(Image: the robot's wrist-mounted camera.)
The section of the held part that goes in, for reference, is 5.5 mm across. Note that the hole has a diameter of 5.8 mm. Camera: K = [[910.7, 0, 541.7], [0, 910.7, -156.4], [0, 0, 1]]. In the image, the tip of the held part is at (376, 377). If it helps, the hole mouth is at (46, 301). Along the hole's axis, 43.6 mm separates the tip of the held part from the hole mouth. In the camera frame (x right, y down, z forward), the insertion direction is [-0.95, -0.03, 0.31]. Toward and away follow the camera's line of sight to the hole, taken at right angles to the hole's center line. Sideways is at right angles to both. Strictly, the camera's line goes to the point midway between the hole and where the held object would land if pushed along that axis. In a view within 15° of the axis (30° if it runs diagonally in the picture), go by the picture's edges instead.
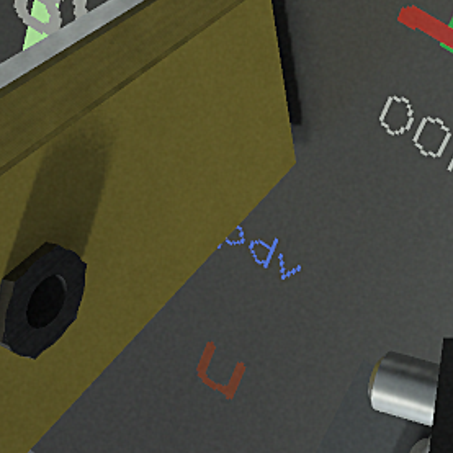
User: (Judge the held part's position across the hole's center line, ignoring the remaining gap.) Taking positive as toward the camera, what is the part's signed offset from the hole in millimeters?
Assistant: -1.3 mm
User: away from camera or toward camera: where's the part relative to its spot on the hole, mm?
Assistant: away from camera, 1.3 mm
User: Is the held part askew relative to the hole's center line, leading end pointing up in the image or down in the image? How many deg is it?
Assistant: 2 deg up
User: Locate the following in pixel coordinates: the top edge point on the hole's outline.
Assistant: (58, 275)
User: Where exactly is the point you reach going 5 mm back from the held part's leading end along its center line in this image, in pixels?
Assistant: (420, 390)
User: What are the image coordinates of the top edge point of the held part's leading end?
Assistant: (382, 357)
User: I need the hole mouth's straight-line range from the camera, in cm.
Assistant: 13.6 cm
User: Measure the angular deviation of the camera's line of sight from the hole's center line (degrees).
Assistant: 49
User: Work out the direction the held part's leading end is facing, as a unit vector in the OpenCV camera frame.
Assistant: [-0.95, -0.09, 0.29]
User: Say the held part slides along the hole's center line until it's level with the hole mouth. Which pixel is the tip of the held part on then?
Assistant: (54, 301)
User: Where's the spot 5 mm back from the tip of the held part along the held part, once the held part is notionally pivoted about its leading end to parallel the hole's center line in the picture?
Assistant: (419, 388)
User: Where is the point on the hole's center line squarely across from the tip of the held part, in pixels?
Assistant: (371, 378)
